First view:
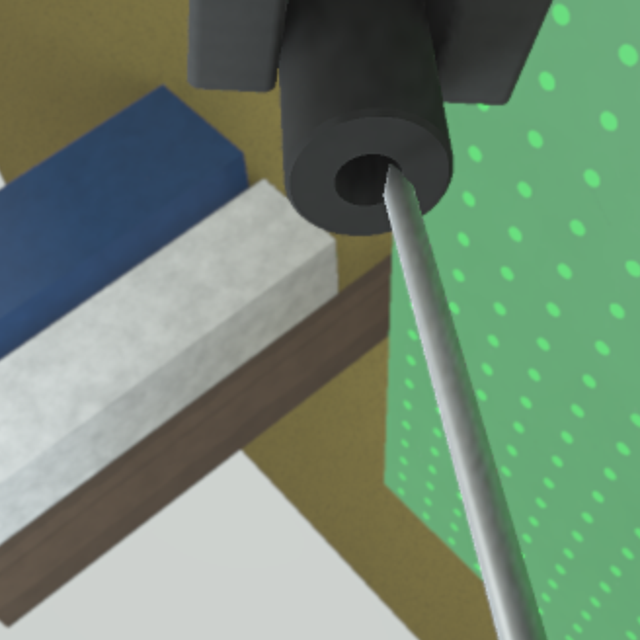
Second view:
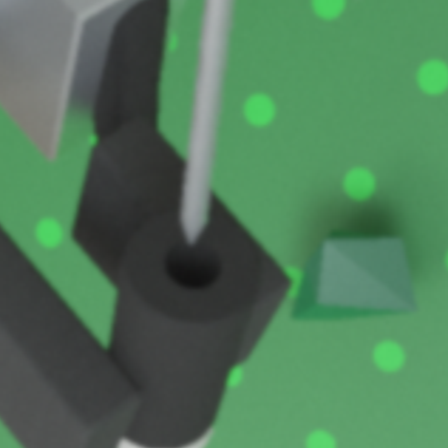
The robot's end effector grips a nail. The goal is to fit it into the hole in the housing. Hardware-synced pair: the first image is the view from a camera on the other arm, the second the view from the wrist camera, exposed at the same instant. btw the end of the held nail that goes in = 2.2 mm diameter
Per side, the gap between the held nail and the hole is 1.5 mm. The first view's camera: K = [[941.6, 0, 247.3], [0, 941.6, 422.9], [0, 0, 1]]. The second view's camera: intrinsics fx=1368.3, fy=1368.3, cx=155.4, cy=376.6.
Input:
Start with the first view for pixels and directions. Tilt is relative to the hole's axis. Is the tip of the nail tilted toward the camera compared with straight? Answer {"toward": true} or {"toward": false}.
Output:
{"toward": false}
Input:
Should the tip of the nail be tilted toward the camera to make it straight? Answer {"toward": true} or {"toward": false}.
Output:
{"toward": true}
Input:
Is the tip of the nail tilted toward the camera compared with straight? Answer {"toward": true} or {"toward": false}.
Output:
{"toward": false}
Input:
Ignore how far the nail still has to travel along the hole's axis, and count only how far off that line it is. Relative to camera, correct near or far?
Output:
Far
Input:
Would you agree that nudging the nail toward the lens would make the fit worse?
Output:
Yes
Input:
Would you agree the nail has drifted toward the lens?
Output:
Yes
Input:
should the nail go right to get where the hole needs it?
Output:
no
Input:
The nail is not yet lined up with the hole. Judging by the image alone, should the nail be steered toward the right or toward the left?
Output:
Toward the left
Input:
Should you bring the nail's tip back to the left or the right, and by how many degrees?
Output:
The right, 4.7°
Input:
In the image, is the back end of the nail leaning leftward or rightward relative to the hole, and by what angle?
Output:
Rightward, 4.7°
